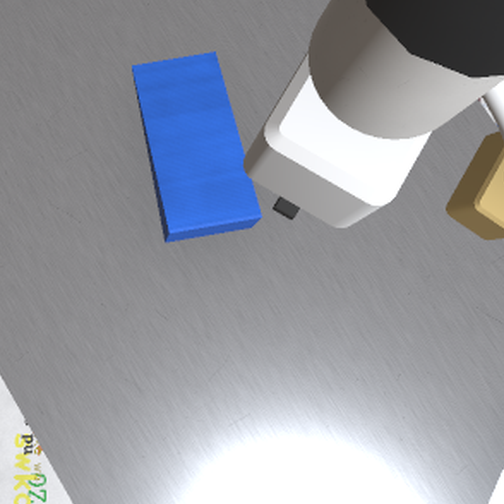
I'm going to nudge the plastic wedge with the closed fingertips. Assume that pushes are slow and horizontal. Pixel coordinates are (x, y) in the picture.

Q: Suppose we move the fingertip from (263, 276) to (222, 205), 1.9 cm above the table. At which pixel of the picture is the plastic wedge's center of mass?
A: (197, 166)

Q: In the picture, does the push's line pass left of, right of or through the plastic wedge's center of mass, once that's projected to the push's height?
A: Through it

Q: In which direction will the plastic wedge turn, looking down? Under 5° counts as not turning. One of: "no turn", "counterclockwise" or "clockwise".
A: no turn
